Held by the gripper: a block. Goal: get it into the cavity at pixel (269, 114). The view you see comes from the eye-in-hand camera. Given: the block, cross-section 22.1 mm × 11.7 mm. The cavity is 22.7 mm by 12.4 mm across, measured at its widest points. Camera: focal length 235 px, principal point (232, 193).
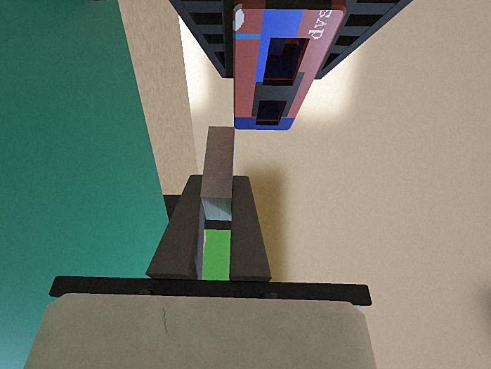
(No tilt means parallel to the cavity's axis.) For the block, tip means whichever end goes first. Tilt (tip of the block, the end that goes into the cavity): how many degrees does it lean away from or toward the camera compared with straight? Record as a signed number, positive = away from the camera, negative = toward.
17.6°

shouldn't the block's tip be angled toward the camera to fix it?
yes

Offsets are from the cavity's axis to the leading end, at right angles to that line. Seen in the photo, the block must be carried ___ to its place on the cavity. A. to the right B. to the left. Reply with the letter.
A
